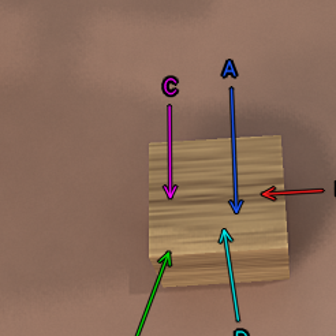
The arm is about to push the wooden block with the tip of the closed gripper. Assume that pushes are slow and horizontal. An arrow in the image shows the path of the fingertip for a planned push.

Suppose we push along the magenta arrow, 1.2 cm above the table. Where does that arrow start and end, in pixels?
From [169, 105] to [170, 197]

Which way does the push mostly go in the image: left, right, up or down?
down

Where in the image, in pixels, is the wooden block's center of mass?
[220, 212]

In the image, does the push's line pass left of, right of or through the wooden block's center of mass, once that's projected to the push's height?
Left of it

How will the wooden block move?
It slides, and turns counterclockwise by about 20° (seen from above).
